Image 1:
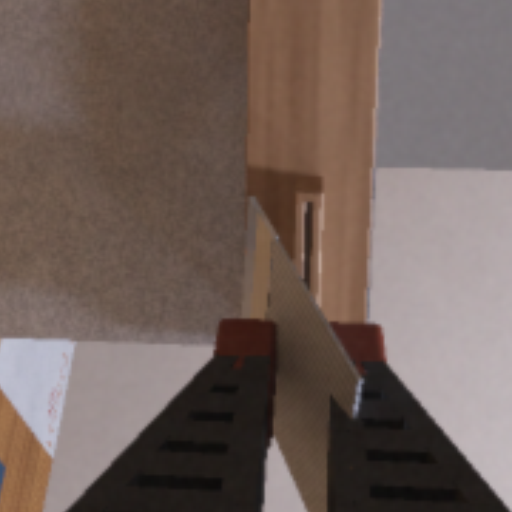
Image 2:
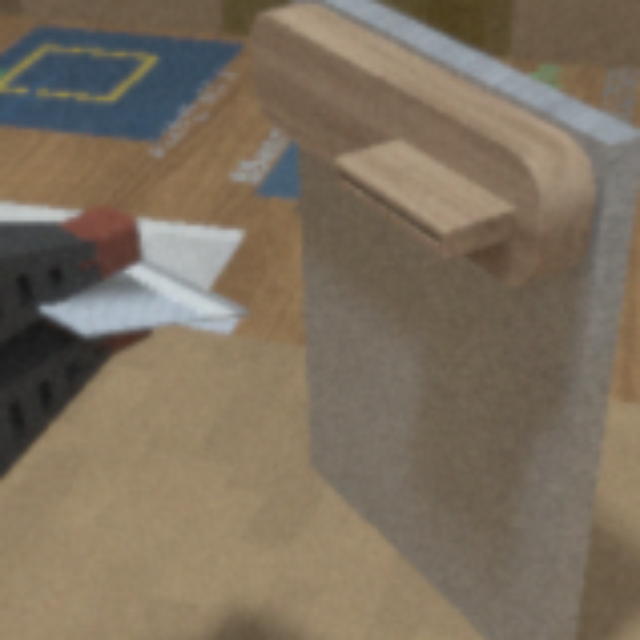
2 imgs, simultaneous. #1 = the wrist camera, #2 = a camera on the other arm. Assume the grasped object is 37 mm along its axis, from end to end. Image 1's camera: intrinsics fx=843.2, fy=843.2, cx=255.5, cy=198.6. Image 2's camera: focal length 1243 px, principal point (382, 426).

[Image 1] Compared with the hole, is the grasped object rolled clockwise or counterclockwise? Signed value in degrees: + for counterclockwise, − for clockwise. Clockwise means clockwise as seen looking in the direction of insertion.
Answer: 0
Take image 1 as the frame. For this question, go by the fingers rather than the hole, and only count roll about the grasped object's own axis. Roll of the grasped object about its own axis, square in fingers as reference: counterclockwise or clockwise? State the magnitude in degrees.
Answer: 4° clockwise
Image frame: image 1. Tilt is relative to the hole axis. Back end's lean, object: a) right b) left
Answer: a
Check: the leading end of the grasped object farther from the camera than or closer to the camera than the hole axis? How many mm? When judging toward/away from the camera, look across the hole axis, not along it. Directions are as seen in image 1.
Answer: 10.0 mm closer
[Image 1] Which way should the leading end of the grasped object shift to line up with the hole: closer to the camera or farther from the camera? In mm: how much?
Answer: 10.0 mm farther
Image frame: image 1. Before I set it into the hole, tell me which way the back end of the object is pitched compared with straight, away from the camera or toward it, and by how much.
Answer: Away from the camera by 18°
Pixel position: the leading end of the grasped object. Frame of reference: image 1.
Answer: (246, 282)
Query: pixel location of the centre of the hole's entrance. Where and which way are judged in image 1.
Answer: (306, 280)
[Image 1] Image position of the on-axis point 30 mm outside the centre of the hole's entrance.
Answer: (305, 343)
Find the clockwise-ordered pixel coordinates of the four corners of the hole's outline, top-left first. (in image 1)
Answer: (305, 202), (312, 202), (307, 354), (300, 354)
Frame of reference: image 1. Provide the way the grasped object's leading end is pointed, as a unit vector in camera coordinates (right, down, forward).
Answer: [-0.31, -0.51, 0.80]
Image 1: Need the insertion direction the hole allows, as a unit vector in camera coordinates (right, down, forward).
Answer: [0.06, -0.23, 0.97]
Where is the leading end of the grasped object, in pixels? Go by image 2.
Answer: (186, 281)
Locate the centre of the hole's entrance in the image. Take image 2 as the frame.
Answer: (387, 206)
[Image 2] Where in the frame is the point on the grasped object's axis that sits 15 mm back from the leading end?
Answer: (123, 287)
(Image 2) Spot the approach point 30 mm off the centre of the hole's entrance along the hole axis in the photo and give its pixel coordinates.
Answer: (233, 254)
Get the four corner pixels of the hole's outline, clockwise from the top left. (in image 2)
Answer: (340, 172), (438, 238), (438, 244), (340, 178)
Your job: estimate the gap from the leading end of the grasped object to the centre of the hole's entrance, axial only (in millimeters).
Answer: 33.8
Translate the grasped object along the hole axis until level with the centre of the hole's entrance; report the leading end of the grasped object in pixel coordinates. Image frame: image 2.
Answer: (353, 229)
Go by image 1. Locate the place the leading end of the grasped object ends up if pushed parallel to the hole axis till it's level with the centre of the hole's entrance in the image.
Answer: (259, 223)
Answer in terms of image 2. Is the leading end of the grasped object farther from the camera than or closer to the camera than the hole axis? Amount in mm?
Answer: 13.8 mm farther
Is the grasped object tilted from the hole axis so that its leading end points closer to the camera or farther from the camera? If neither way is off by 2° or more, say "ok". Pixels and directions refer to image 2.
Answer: farther
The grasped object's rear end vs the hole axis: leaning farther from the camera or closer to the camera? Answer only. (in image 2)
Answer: closer
